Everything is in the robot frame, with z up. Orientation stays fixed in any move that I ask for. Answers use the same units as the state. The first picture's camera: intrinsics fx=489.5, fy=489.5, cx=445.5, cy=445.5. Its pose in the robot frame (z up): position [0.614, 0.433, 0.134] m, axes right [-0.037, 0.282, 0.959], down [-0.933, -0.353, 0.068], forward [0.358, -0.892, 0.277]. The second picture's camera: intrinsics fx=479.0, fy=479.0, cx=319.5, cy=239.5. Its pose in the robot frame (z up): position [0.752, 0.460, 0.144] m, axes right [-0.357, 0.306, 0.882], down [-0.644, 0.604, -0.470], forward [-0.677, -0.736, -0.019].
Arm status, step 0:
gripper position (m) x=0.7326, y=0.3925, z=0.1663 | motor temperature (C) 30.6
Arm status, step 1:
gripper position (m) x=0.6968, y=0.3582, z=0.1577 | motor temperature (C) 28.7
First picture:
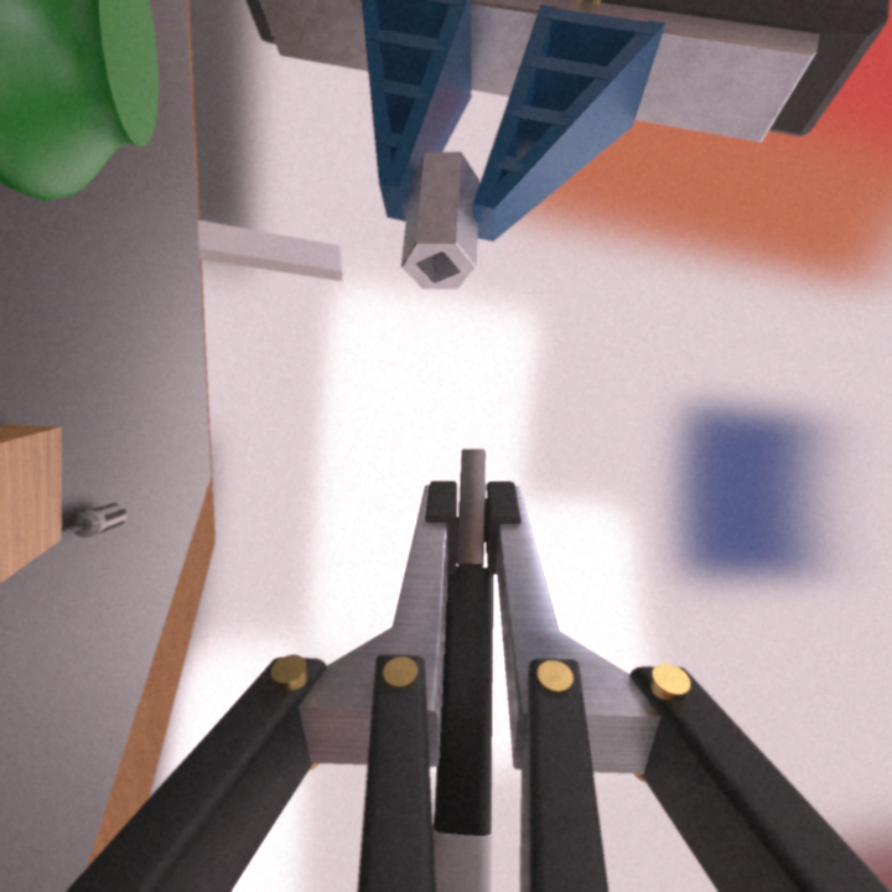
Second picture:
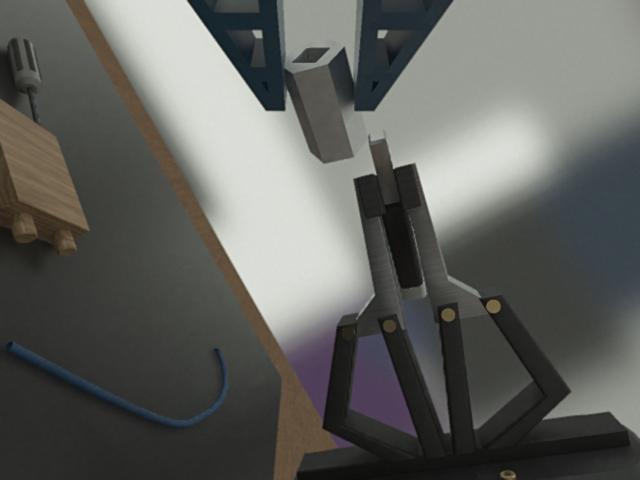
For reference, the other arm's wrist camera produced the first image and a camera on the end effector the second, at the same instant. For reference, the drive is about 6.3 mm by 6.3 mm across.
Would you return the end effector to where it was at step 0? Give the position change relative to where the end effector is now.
x=0.0358, y=0.0343, z=0.0086
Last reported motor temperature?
28.7 C
